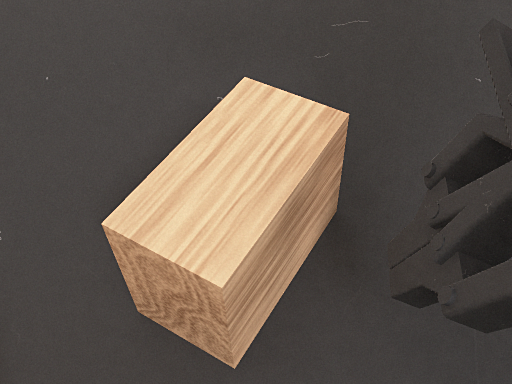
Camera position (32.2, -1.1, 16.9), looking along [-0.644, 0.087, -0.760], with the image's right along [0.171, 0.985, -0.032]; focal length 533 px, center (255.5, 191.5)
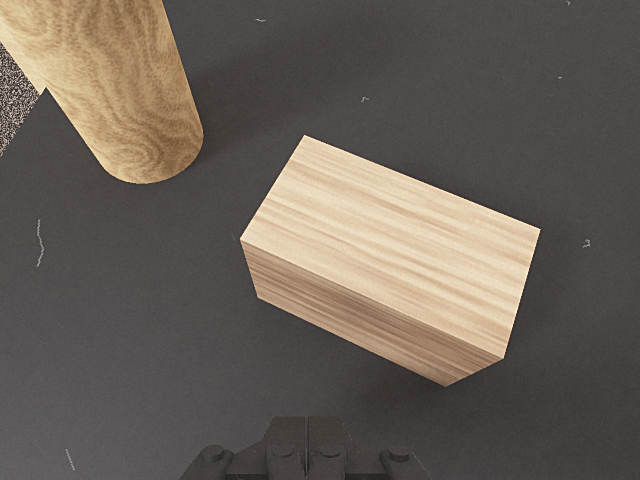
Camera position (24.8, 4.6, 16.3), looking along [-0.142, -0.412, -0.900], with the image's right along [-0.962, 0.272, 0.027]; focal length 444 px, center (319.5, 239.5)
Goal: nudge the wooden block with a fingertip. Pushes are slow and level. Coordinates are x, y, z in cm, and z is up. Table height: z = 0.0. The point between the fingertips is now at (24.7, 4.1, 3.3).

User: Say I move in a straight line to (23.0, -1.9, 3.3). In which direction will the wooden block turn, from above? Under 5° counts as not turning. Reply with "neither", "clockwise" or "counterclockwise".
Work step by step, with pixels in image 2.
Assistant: The push goes from (306, 436) to (309, 227).
In image 2, it goes mostly up.
The center of mass is at (379, 268). Projected to the push's height, it's at (382, 259).
The push's line passes left of the center of mass.
Pushing up, left of the center of mass, turns it clockwise.
Answer: clockwise
